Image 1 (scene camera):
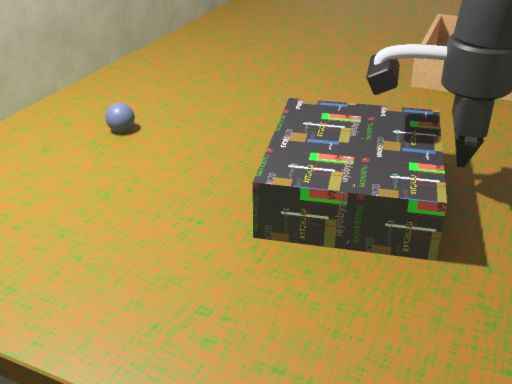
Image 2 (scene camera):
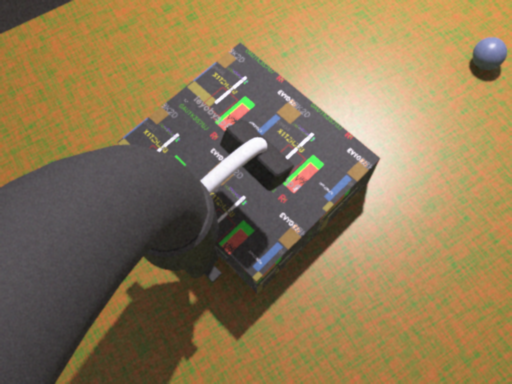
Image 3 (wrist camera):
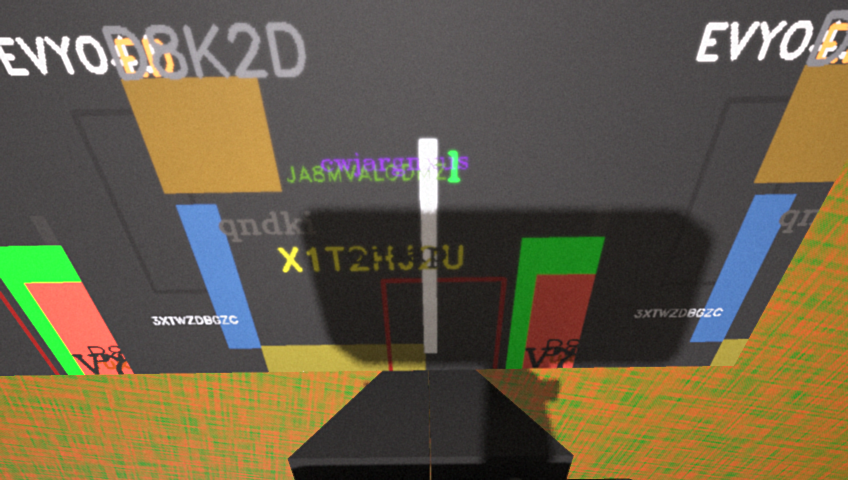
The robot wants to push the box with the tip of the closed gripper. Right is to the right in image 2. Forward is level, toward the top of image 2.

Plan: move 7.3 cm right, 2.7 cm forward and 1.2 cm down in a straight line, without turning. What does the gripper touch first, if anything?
The box
